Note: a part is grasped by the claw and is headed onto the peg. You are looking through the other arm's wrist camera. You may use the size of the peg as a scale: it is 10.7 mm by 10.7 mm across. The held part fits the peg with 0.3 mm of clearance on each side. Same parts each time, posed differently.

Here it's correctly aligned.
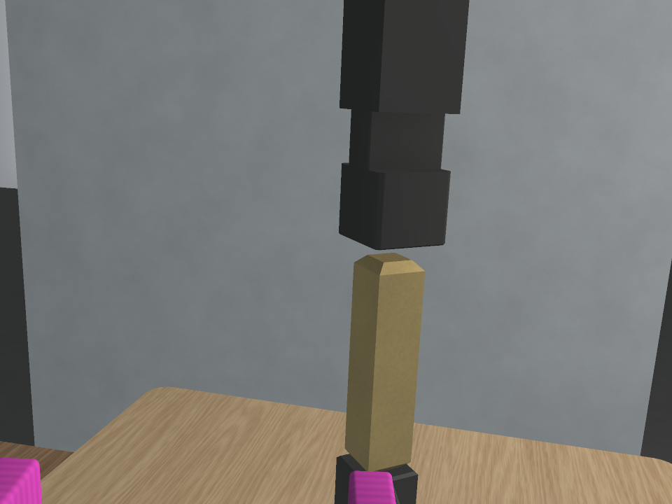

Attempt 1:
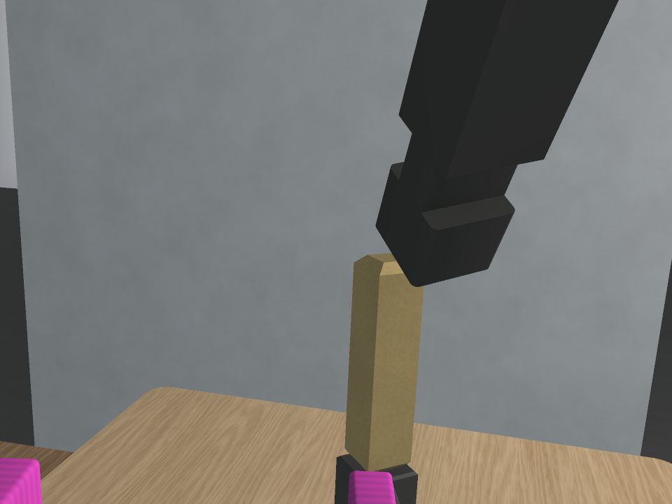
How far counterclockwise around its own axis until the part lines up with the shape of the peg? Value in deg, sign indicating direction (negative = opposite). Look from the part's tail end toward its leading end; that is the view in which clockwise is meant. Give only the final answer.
0
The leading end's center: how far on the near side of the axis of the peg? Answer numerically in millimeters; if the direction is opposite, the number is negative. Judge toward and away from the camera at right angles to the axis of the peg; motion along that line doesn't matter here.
12.1
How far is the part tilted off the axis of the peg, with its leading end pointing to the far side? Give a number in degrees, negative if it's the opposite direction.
33
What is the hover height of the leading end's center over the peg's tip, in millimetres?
5.5 mm

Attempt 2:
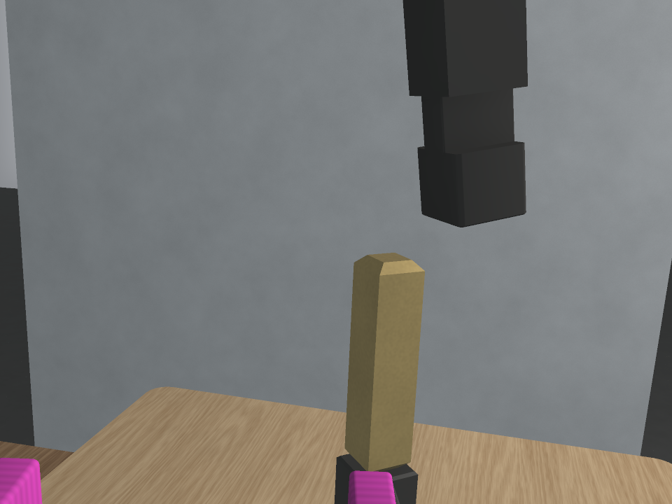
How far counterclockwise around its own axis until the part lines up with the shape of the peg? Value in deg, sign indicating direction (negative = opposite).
4
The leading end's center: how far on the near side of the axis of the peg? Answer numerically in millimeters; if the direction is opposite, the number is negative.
-9.6
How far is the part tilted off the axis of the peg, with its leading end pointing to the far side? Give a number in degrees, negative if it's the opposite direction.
4
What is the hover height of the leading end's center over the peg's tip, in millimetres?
8.4 mm

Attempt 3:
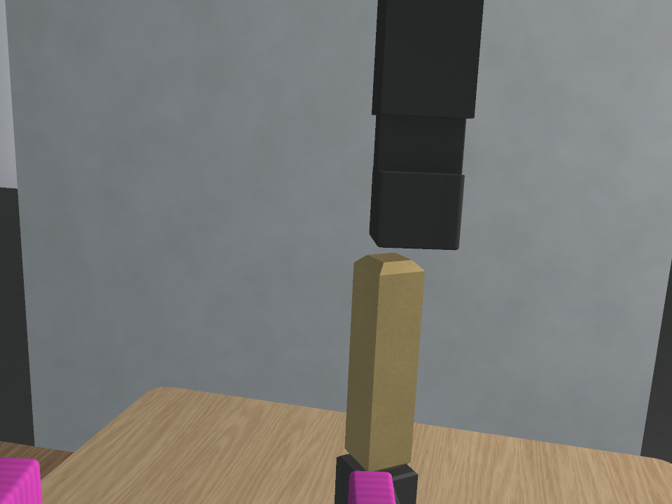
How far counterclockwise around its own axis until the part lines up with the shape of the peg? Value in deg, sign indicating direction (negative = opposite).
24
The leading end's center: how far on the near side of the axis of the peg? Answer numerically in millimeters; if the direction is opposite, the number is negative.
-2.9
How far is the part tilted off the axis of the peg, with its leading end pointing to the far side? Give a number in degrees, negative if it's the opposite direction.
-3
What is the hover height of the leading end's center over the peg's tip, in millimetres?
2.9 mm

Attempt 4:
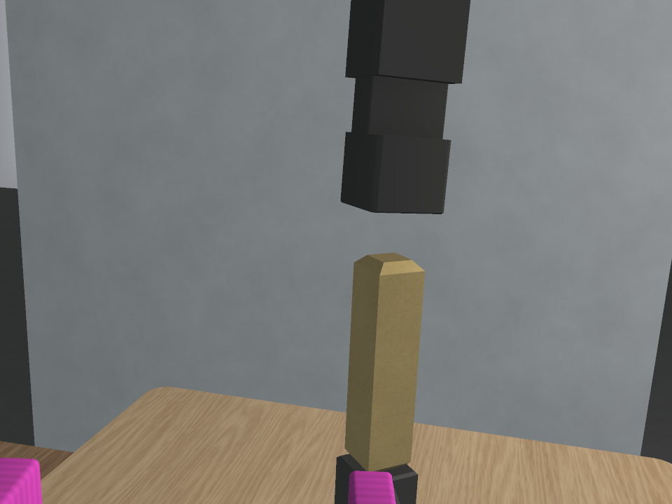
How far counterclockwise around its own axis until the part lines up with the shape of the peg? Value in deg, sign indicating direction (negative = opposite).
5
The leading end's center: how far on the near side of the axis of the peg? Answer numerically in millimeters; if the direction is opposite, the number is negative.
-2.7
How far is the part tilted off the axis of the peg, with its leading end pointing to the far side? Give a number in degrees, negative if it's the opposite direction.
-3
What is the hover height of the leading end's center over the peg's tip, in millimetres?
9.8 mm

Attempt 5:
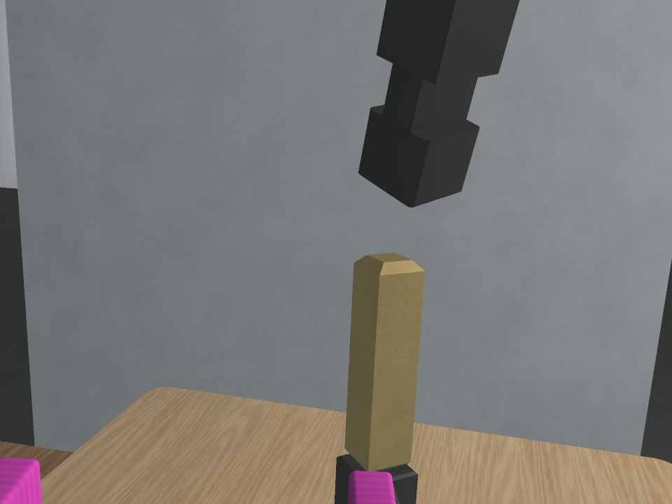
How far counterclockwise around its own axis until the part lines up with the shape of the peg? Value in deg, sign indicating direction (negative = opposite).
-15
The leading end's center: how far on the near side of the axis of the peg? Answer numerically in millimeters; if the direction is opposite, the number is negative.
-8.0
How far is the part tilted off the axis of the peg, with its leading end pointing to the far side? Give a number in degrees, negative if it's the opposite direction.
20
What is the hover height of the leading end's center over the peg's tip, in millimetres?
14.6 mm

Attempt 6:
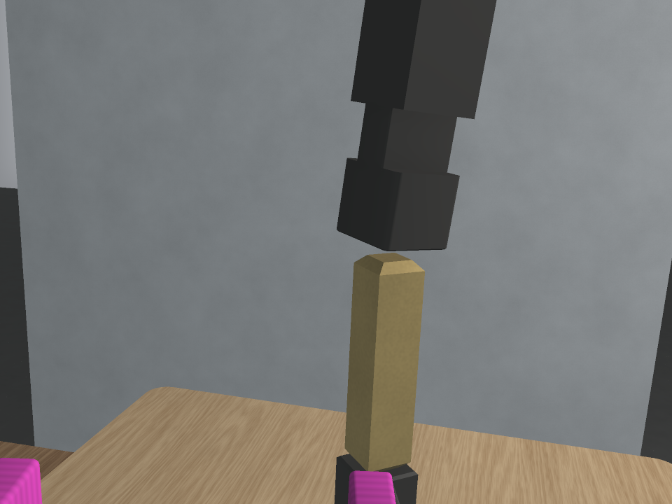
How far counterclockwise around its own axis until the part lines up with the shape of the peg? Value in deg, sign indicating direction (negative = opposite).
-9
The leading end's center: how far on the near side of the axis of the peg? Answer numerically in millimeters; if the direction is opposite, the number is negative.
3.2
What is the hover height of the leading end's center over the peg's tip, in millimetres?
4.4 mm

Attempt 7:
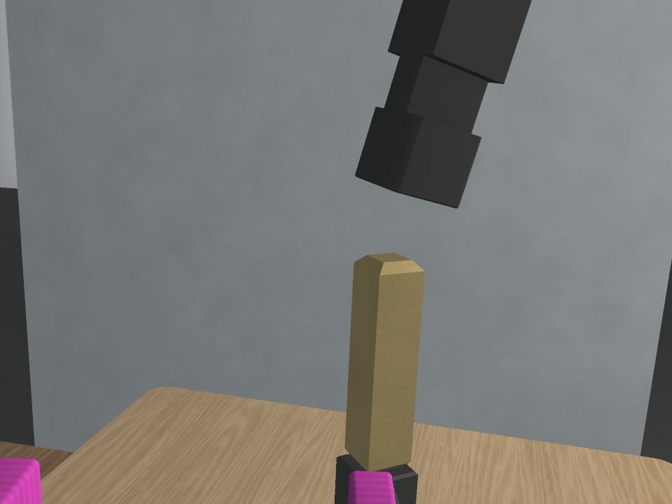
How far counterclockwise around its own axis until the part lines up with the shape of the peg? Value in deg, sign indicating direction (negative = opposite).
-1
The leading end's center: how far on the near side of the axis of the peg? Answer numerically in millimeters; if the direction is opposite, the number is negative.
-1.6
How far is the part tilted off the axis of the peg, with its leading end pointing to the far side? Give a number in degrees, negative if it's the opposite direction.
-5
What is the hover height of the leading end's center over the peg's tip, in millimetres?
13.3 mm
